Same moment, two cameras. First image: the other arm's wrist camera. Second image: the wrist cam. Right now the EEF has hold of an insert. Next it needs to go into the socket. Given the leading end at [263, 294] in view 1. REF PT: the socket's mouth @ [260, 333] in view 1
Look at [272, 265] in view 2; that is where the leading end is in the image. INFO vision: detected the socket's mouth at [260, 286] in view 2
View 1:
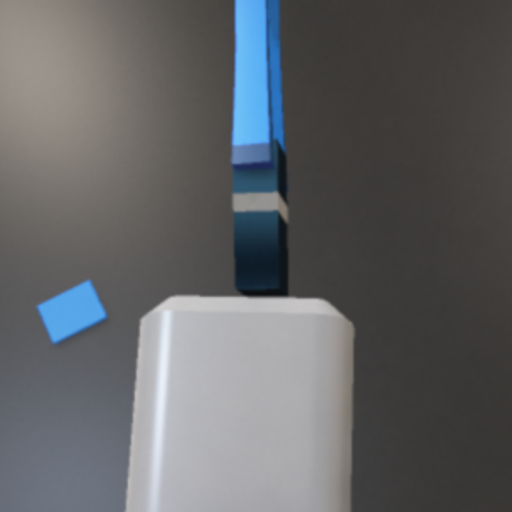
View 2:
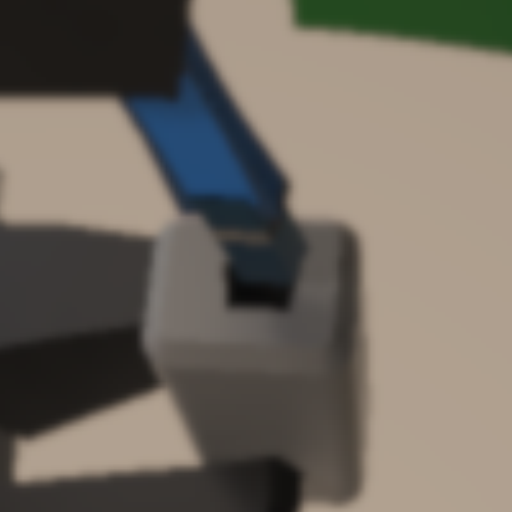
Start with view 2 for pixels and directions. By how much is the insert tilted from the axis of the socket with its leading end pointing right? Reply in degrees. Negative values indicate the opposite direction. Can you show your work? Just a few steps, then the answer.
Leading end at [272, 265]
20 mm back along its center line: [202, 143]
If it were straight, that would be at [246, 150]
The difference has a component of 42.0 px left
At about 12.33 px/mm, that's 42.0 / 12.33 = 3.4 mm
Its back end leans asin(3.4 / 20) = 10° that way, so its leading end points right
So: 10
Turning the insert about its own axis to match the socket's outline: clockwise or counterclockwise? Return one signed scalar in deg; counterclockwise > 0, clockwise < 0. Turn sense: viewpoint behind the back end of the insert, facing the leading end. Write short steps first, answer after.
Across its leading end, its midline runs from [241, 263] to [304, 267]
Matched to the socket, that would run from [240, 266] to [305, 263]
So it's rolled about 8° clockwise
So: 8
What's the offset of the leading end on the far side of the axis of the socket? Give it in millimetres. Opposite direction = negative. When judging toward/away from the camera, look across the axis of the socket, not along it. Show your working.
View 2: leading end at [272, 265], socket at [260, 286]
View 1: leading end at [263, 294], socket at [260, 333]
Let g be the gap along the axis, d the offset away from view 2's camera, and s the offset to the right in view 2
s ≈ 1.6 mm
In view 2 it looks 1.8 mm out along the axis: 0.48 g + 0.88 d - 0.01 s = 1.8
In view 1 it looks 3.9 mm out along the axis: 0.95 g + 0.06 d - 0.31 s = 3.9
Solving: g = 4.7 mm, d = -0.5 mm
So: -0.5
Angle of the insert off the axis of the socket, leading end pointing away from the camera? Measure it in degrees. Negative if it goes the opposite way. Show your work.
If it were straight, the insert would be seen about 30° from end-on
It's seen about 36° from end-on
Its back end leans 36 - 30 = 6° farther from the camera, so its leading end points closer to the camera
So: -6
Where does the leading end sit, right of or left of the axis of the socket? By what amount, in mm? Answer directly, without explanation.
1.6 mm right
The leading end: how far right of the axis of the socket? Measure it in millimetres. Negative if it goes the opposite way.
1.6
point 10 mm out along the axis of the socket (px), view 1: [264, 237]
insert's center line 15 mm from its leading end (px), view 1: [260, 145]
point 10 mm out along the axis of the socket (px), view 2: [248, 237]
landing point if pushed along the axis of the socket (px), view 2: [277, 287]
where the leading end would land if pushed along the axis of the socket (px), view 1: [261, 339]
